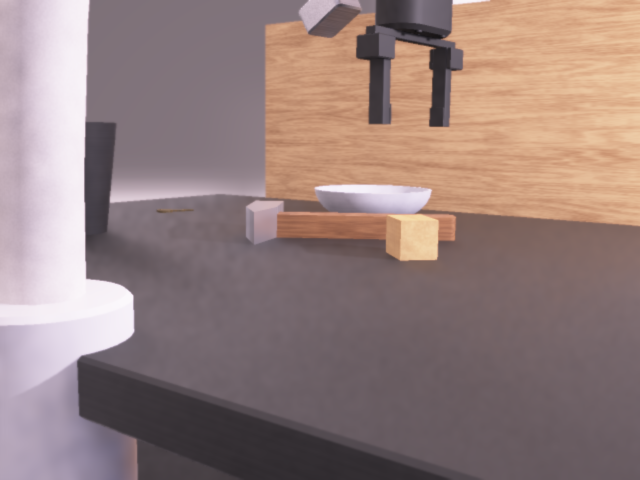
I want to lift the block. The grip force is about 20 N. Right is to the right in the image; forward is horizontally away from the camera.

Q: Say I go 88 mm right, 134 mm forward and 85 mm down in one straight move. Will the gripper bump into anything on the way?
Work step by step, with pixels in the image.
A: Path of the gripper's tip: [411, 125] to [479, 215]
Height above the table: 110 mm to 25 mm
Nothing is in the way.
Answer: No
